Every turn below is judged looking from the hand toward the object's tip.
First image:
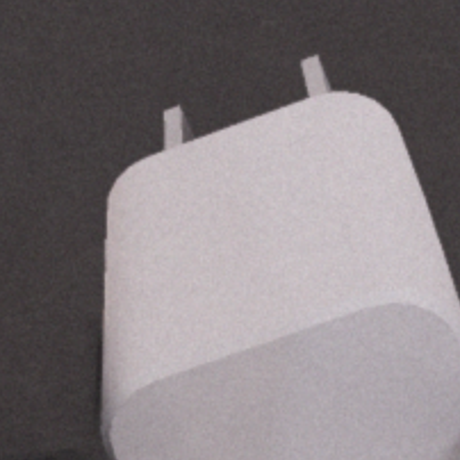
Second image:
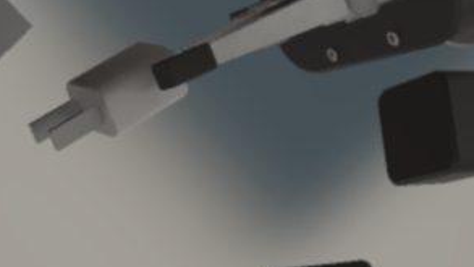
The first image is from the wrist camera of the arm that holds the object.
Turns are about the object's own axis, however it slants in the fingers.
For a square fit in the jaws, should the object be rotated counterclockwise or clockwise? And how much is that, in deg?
clockwise, 16°
